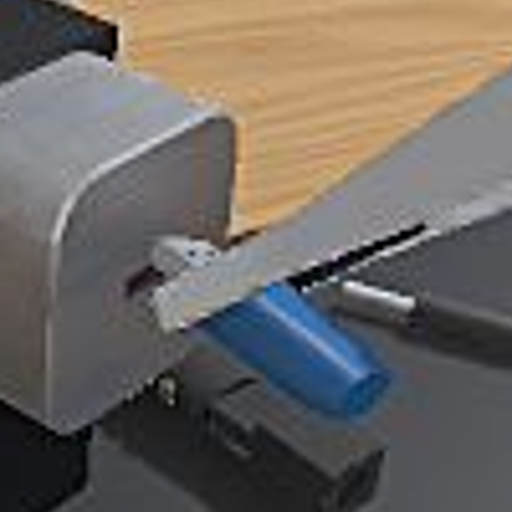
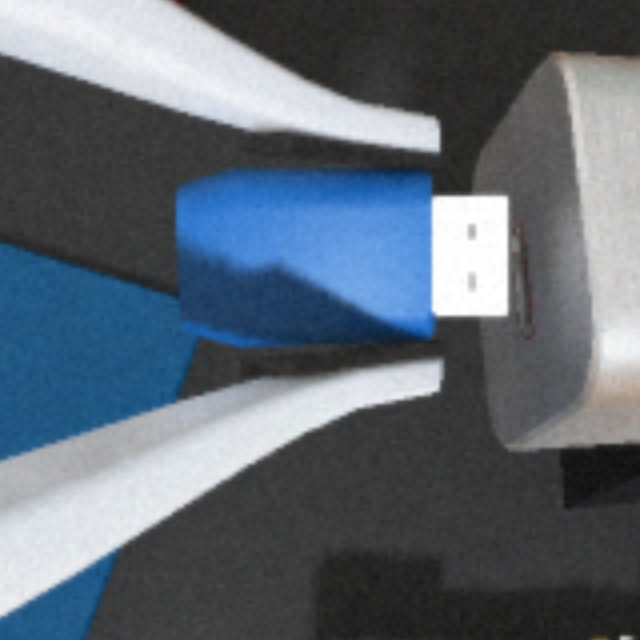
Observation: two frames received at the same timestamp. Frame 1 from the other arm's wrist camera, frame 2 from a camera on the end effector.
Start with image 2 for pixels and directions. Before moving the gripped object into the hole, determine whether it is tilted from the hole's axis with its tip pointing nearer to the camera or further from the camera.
nearer

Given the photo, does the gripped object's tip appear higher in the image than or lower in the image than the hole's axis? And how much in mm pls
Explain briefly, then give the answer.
Tip at (506, 253), hole at (522, 283)
Gap along the axis ≈ 3.9 mm
Pushed straight in, it lands at (537, 253)
Its miss has a component of 29.6 px toward the top of the picture
Scale that way ≈ 7.95 px/mm
Offset = 29.6 / 7.95 = 3.7 mm
So: higher, 3.7 mm

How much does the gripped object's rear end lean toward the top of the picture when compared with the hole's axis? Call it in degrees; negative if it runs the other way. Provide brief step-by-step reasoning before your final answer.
Tip at (506, 253)
30 mm back along its center line: (245, 257)
If it were straight, that would be at (245, 253)
The difference has a component of 3.9 px toward the bottom of the picture
At about 8.78 px/mm, that's 3.9 / 8.78 = 0.4 mm
Its rear end leans asin(0.4 / 30) = 1° that way, so its tip points toward the top of the picture
So: -1

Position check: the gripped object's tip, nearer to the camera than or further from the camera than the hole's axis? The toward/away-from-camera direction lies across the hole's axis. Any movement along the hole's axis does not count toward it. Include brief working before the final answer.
Image 2: tip at (506, 253), hole at (522, 283)
Image 1: tip at (173, 250), hole at (156, 275)
Let g be the gap along the axis, d the offset away from image 2's camera, and s the offset downward in image 2
s ≈ -3.7 mm
In image 2 it looks 1.8 mm out along the axis: 0.96 g + 0.29 d = 1.8
In image 1 it looks -4.5 mm across the axis (down is positive): 0.93 d - 0.37 s = -4.5
Solving: g = 3.8 mm, d = -6.3 mm
So: nearer

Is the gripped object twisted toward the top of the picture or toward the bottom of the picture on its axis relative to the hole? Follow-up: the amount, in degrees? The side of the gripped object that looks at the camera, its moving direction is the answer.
down, 27°

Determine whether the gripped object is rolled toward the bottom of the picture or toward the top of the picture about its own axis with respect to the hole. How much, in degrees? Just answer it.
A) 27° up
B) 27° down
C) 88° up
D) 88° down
B
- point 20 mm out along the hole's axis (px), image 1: (262, 329)
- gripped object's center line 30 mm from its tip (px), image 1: (327, 367)
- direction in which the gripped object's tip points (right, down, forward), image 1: [-0.71, -0.61, 0.34]
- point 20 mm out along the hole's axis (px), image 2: (362, 284)
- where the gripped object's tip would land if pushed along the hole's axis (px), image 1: (153, 240)
